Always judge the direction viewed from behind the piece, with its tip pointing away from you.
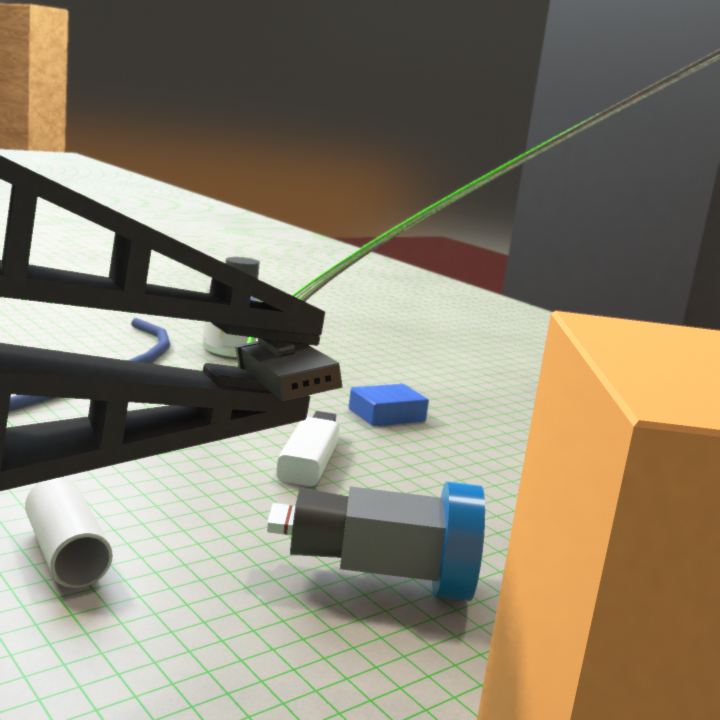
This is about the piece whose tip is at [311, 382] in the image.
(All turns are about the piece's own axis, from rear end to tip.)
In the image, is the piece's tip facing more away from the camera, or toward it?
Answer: toward

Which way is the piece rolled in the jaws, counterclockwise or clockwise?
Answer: clockwise
